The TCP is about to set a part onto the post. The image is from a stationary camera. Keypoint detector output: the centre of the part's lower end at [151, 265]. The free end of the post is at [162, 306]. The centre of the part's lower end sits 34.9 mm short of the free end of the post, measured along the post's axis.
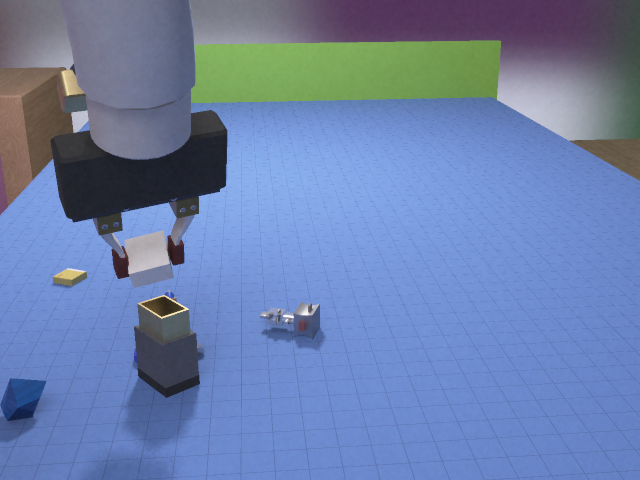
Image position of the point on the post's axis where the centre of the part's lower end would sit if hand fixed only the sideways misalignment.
[159, 265]

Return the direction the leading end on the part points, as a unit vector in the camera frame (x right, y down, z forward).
[0.10, 0.77, 0.63]

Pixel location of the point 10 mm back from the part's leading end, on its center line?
[147, 256]

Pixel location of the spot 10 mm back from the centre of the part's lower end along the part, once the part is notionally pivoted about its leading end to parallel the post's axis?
[150, 253]

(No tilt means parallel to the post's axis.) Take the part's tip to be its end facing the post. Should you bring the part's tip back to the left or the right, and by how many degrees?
The left, 10°

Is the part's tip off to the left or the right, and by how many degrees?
The right, 10°

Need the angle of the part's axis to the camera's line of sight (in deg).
52

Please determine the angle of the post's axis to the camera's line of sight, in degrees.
65

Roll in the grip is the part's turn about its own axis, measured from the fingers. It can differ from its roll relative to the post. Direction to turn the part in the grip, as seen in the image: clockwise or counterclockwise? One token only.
counterclockwise

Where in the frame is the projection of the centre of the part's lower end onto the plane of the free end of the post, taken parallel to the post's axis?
[154, 306]

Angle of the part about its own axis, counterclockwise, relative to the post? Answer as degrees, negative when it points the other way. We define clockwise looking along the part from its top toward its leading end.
-27

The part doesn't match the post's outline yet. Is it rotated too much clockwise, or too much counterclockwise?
It's rotated too much clockwise.

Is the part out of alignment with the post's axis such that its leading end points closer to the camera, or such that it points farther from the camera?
farther

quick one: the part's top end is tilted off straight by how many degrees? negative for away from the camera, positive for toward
+17°

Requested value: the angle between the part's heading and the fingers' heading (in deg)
12
